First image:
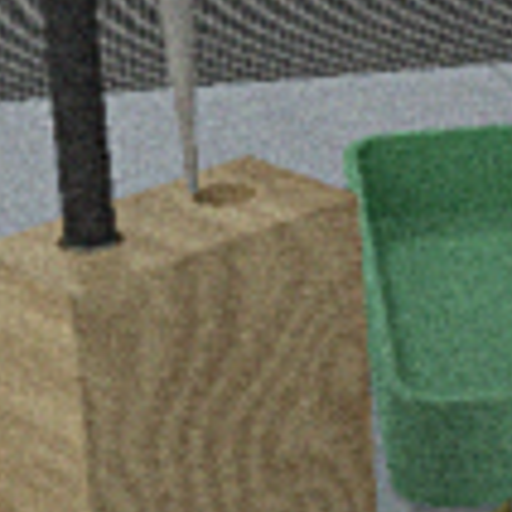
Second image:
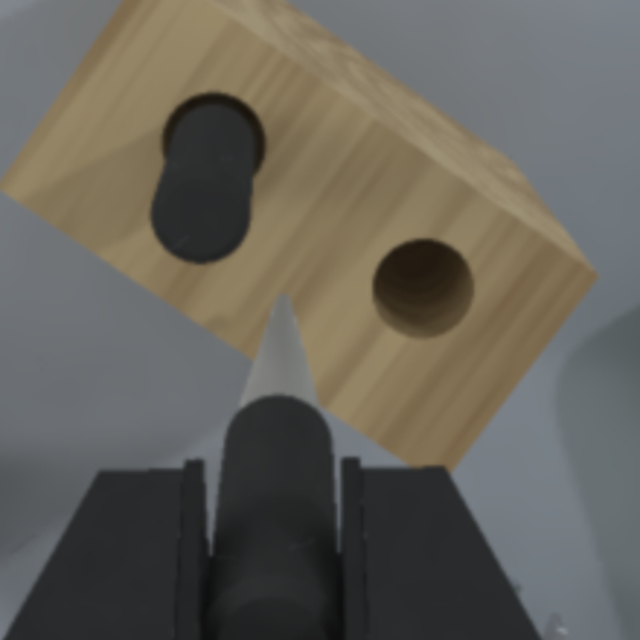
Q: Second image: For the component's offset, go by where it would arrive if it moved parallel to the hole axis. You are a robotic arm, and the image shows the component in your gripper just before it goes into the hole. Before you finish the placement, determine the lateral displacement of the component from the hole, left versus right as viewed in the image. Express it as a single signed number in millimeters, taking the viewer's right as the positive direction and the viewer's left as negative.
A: -14.8 mm

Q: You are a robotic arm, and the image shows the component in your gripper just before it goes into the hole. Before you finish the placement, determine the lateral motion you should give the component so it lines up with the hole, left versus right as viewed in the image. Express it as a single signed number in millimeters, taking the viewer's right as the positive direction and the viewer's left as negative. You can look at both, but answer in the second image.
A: +14.8 mm
